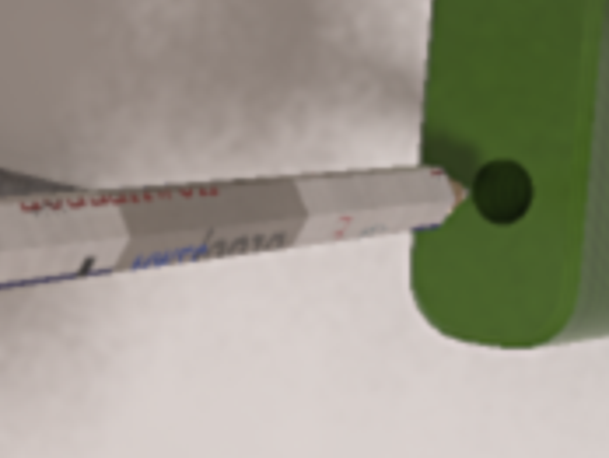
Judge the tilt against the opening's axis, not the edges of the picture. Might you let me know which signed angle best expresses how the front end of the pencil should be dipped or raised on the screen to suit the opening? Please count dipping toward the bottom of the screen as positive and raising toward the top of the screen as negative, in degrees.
+3°
